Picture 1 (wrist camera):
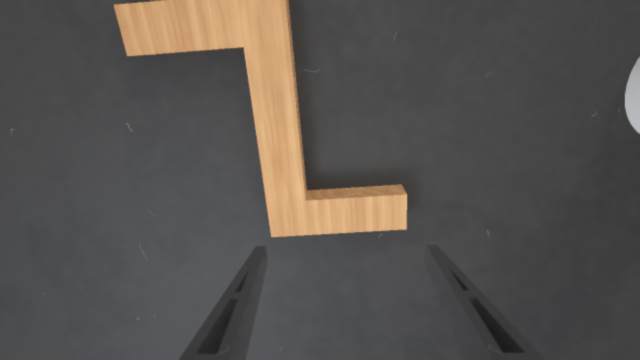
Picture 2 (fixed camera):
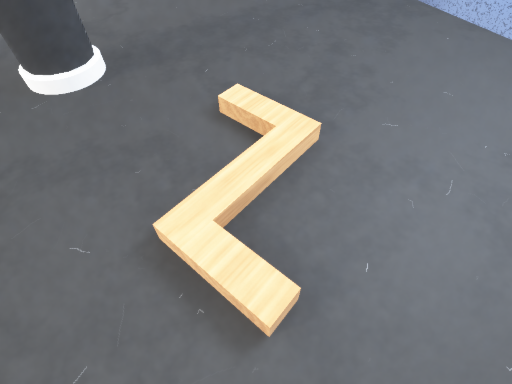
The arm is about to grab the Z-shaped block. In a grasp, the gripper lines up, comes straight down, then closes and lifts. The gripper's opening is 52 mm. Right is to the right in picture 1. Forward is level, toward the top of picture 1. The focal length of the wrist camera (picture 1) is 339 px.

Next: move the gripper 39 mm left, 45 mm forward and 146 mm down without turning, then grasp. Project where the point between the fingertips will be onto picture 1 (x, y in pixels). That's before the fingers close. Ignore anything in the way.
(277, 75)

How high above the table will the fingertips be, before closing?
5 mm

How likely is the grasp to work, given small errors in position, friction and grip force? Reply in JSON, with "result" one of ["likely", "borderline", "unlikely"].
{"result": "likely"}

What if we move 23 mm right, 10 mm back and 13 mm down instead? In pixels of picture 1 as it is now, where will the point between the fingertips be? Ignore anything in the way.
(403, 258)

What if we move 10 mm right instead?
(375, 254)

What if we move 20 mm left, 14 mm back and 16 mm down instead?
(292, 260)

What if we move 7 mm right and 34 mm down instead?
(357, 209)

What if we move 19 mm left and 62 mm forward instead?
(278, 52)

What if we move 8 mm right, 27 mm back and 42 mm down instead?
(356, 252)

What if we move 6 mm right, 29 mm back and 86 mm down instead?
(345, 213)
